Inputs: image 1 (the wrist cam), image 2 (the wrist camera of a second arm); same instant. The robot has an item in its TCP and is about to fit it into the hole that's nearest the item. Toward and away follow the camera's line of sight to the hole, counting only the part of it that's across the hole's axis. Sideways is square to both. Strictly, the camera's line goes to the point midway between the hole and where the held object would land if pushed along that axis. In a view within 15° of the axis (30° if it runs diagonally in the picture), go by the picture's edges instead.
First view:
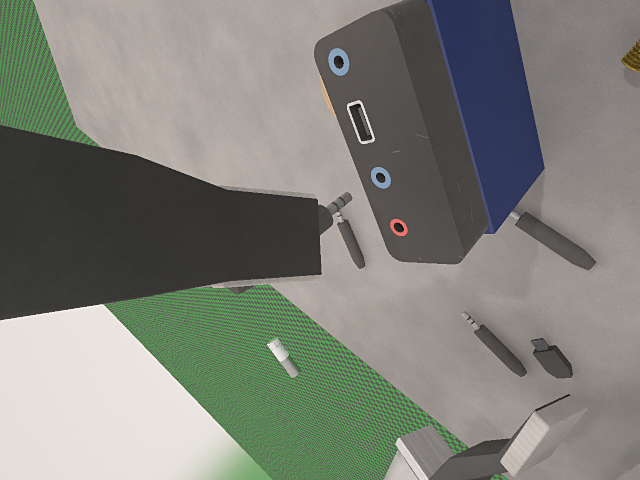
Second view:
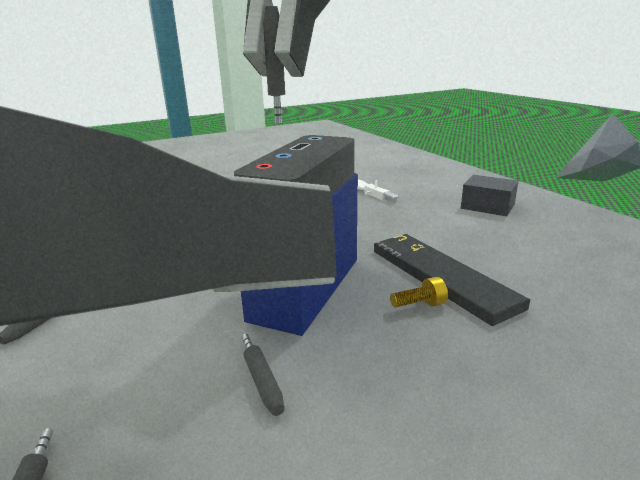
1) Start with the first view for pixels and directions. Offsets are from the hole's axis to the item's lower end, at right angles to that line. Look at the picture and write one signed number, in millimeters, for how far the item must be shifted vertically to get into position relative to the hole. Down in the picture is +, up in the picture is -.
+1.8 mm

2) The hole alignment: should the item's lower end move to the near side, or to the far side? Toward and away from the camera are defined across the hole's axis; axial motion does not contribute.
Near side

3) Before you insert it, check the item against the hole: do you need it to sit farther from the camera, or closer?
Closer
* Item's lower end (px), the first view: [348, 195]
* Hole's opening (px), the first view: [380, 177]
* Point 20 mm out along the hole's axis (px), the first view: [347, 204]
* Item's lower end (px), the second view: [278, 123]
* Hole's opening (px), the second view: [283, 155]
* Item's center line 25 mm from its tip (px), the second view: [275, 70]
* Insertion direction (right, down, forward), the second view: [0.02, 0.90, 0.42]
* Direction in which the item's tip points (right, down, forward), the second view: [0.02, 0.90, 0.42]
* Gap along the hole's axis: 15.7 mm
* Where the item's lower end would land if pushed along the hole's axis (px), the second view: [280, 154]
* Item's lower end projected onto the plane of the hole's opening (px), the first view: [374, 175]

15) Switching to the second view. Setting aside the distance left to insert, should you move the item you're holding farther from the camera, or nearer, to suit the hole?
Nearer
